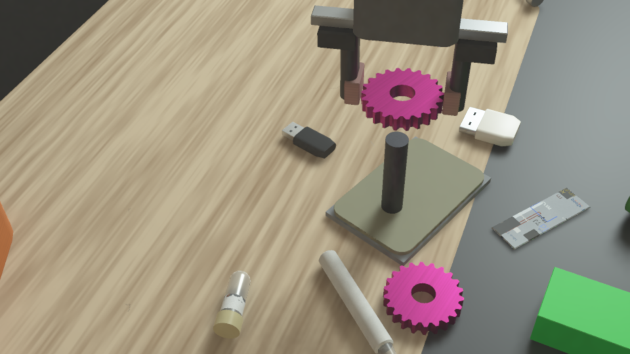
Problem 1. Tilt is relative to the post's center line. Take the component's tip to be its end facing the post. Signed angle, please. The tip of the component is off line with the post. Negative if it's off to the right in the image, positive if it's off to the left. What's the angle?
-2°
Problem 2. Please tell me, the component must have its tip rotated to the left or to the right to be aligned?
To the left.
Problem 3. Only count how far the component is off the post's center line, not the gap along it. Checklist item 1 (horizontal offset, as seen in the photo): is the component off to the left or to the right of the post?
Right
